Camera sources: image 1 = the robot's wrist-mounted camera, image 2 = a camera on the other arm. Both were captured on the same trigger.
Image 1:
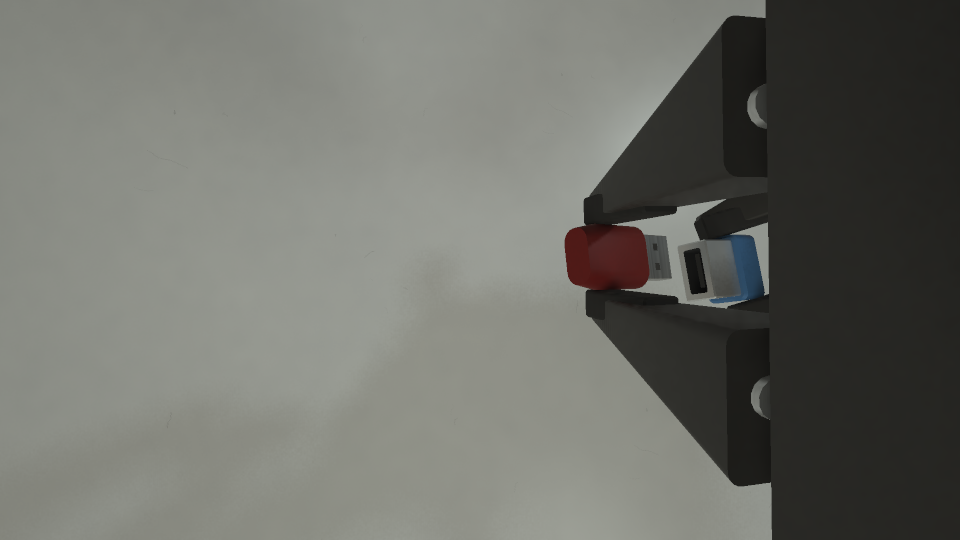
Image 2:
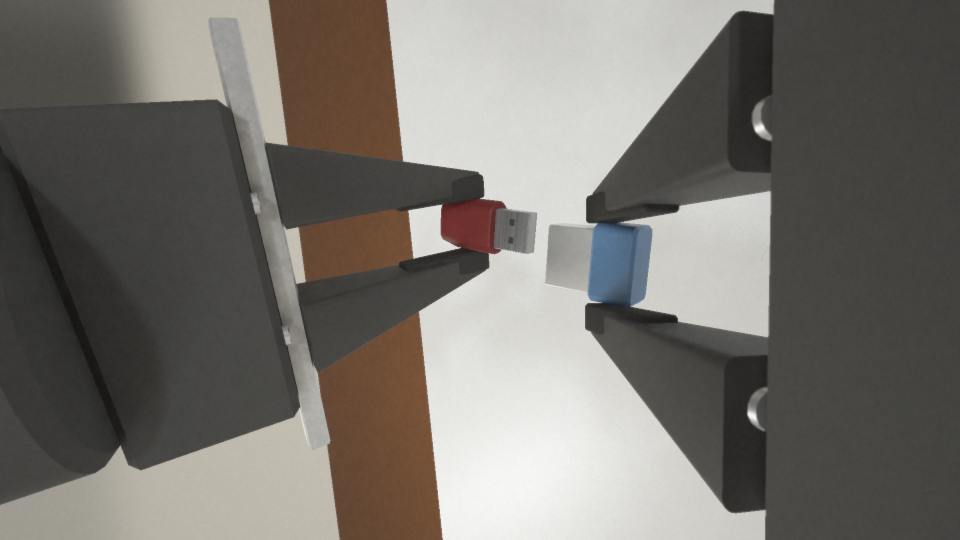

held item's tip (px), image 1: (662, 258)
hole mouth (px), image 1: (695, 271)
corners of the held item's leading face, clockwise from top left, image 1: (652, 239), (666, 235), (672, 278), (658, 281)
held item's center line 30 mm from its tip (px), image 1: (585, 256)
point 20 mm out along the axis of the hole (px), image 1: (650, 273)
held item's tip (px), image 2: (532, 233)
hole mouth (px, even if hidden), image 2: (554, 253)
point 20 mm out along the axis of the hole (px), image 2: (496, 245)
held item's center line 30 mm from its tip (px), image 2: (454, 221)
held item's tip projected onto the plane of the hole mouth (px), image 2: (561, 236)
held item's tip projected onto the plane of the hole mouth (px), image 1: (683, 257)
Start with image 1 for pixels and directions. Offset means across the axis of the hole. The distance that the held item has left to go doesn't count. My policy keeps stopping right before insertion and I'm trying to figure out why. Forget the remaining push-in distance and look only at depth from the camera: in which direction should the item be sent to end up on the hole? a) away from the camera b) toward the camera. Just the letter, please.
b
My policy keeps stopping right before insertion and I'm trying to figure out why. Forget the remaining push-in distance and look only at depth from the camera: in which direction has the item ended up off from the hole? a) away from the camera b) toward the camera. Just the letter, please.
a
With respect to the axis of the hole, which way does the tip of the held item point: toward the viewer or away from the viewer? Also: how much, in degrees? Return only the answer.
0°
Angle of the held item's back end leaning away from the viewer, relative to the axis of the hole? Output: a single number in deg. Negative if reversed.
0
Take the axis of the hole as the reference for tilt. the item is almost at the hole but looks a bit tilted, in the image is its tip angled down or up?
its tip is angled down.
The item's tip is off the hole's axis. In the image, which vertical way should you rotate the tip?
Up
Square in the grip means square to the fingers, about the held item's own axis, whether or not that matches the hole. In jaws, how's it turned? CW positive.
-9°
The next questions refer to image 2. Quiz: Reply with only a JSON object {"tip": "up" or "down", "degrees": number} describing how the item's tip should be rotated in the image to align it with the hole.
{"tip": "up", "degrees": 2}
